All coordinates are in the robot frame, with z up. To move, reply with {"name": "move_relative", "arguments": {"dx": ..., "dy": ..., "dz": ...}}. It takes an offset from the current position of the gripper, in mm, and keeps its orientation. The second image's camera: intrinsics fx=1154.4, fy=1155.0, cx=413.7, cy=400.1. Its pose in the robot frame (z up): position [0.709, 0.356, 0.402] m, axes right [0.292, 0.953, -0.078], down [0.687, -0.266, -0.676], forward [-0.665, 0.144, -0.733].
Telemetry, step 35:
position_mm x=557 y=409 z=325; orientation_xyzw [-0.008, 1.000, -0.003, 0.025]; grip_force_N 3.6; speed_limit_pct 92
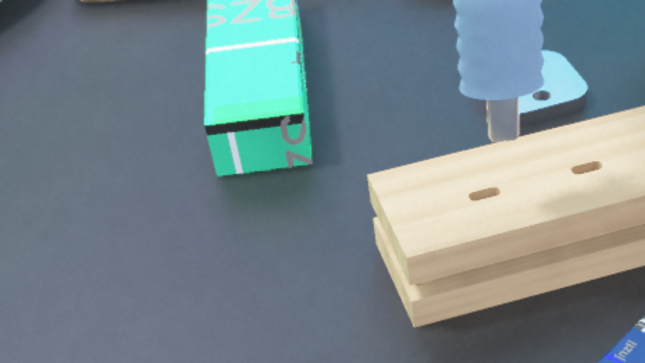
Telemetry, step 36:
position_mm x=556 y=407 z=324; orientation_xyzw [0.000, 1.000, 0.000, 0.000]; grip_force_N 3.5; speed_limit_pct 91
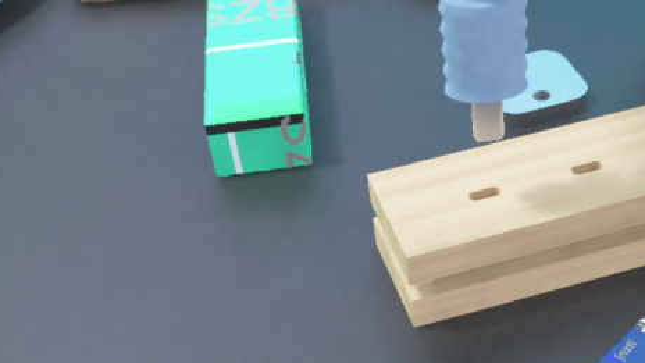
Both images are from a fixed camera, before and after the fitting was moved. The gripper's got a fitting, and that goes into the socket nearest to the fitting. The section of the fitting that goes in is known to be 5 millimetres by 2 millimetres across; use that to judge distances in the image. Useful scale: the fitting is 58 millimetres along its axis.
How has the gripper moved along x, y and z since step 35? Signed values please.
x=-1 y=-2 z=-1
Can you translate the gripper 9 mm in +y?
{"name": "move_relative", "arguments": {"dx": 0, "dy": 9, "dz": 0}}
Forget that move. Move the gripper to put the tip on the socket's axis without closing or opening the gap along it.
{"name": "move_relative", "arguments": {"dx": -1, "dy": -1, "dz": 0}}
